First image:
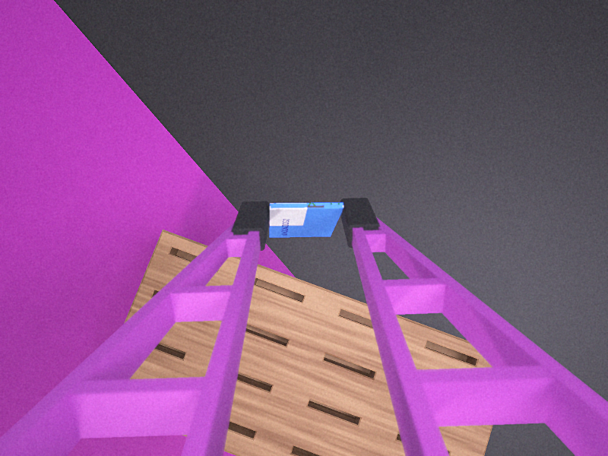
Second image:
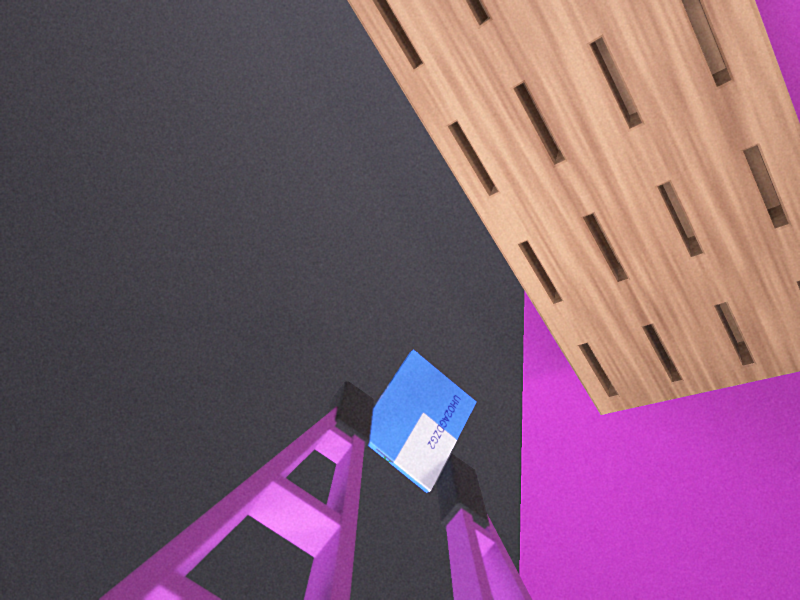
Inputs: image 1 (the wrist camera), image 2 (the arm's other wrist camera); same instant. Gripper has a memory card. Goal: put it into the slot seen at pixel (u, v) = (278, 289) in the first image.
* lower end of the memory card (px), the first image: (300, 234)
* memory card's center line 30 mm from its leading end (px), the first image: (306, 207)
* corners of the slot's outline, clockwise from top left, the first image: (255, 277), (304, 295), (302, 302), (253, 284)
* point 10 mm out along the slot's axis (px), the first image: (277, 290)
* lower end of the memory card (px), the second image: (443, 376)
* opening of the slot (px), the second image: (540, 274)
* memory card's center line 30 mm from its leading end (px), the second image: (396, 456)
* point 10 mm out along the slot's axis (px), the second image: (536, 290)
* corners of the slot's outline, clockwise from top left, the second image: (517, 245), (527, 241), (562, 301), (553, 305)
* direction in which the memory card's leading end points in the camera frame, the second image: [0.45, -0.60, 0.66]
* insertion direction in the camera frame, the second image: [0.31, -0.55, 0.77]
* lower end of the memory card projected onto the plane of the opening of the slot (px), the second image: (476, 292)
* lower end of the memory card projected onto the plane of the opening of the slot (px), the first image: (299, 245)
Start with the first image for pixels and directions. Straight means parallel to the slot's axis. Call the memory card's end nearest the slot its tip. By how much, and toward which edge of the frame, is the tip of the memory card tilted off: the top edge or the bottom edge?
10° toward the bottom edge
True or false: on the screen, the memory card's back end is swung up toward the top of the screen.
True
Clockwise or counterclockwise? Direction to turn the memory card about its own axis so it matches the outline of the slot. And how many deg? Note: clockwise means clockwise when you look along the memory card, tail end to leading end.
clockwise, 22 deg
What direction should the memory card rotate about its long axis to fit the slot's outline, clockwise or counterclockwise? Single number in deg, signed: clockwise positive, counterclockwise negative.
22
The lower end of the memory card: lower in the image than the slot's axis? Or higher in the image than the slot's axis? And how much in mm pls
higher, 21.6 mm
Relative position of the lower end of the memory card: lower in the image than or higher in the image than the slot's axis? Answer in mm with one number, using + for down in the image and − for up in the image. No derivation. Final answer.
-21.6
